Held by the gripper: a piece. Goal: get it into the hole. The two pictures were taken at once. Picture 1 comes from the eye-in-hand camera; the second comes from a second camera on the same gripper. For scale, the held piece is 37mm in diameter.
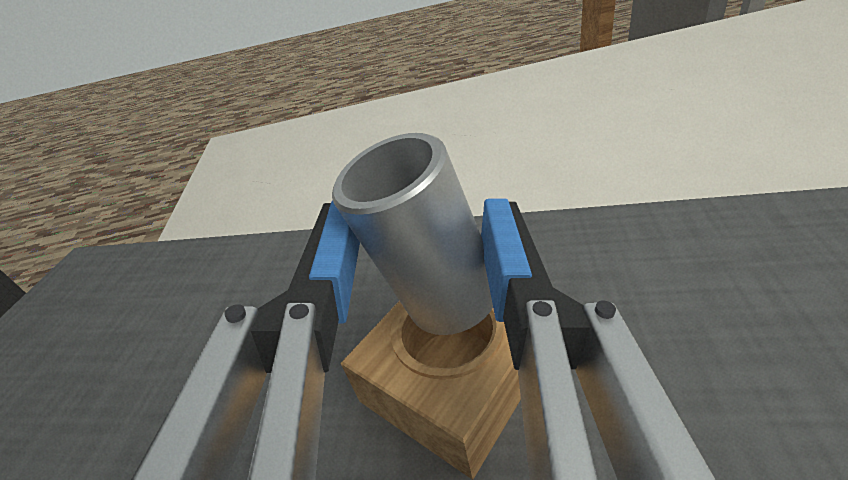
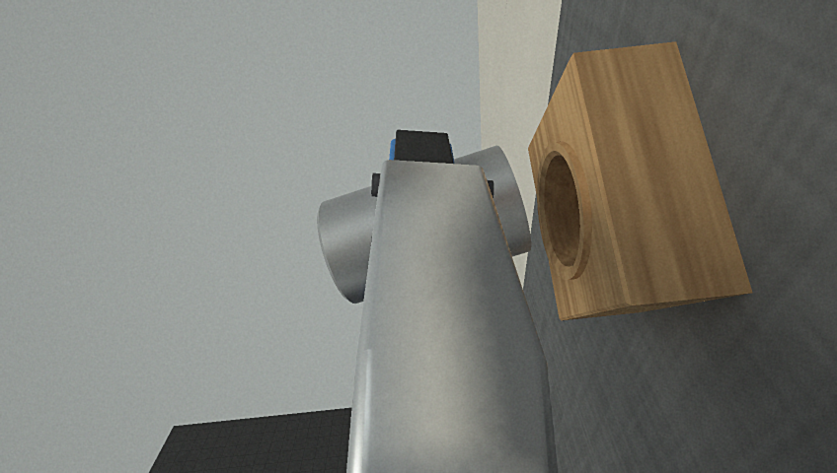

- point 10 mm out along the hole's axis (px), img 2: (527, 214)
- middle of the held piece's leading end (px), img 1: (452, 293)
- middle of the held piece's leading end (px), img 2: (512, 198)

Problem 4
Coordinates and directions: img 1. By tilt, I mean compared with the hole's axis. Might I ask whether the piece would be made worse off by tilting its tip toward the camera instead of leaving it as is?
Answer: No

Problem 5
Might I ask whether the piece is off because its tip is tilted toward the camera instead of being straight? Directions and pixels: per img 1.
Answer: No
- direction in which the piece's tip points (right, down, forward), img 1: [0.36, 0.68, 0.64]
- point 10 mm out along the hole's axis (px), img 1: (442, 309)

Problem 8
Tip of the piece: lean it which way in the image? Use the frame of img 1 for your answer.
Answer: Left

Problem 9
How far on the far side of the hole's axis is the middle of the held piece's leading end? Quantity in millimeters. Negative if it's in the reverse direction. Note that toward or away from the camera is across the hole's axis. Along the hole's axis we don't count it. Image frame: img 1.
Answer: +3.1

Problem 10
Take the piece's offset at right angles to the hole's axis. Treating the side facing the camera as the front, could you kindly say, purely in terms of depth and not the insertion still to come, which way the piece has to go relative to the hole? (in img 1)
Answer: Toward the front
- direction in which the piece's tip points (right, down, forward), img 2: [0.95, -0.30, -0.08]
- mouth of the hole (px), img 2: (556, 211)
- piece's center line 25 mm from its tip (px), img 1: (429, 250)
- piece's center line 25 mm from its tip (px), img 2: (440, 221)
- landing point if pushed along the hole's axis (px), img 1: (456, 317)
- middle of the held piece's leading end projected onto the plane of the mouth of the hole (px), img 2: (555, 194)
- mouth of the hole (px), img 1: (446, 325)

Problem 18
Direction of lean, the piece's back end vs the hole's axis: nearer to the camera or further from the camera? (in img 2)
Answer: further
